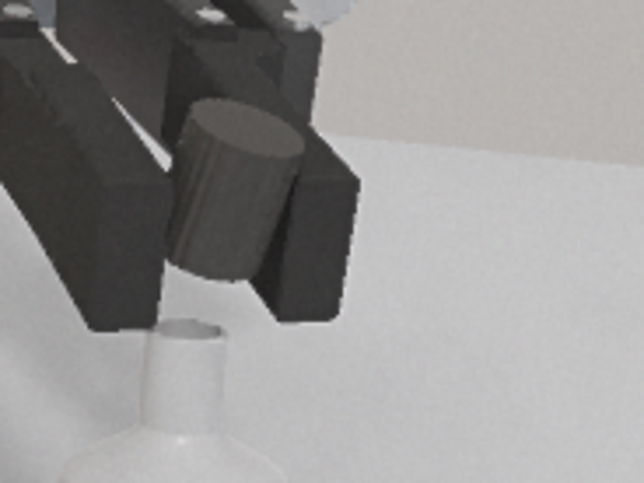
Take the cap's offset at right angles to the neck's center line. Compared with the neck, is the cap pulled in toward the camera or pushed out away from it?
Pushed out
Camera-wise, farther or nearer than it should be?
Farther
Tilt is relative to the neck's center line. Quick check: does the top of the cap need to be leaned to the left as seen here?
Yes.
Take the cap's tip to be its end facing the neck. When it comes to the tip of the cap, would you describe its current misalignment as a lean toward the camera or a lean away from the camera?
Away
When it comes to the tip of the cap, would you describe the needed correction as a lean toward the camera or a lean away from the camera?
Toward
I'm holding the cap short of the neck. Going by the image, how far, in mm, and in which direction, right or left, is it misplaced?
1 mm, right
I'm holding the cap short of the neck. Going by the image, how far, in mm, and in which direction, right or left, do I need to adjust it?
1 mm, left
